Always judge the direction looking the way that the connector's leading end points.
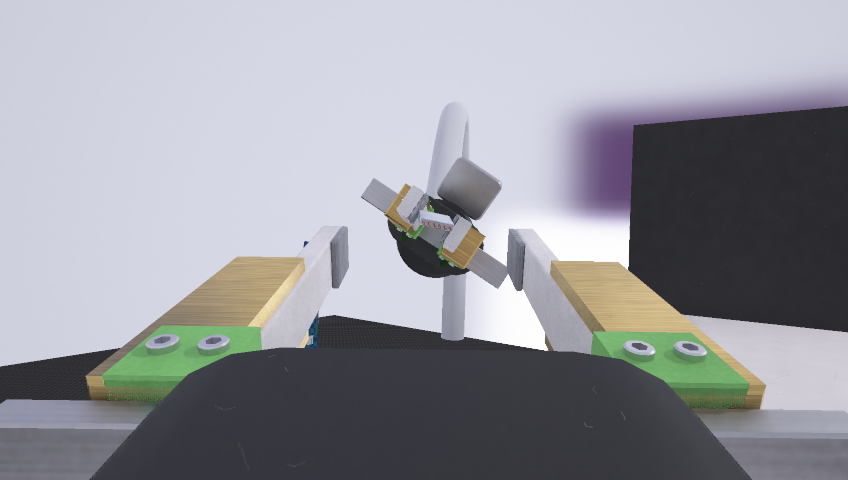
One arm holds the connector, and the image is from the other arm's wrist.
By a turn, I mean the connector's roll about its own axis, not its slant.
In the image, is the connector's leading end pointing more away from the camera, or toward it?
Toward
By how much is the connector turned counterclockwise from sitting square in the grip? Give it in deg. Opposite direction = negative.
-20
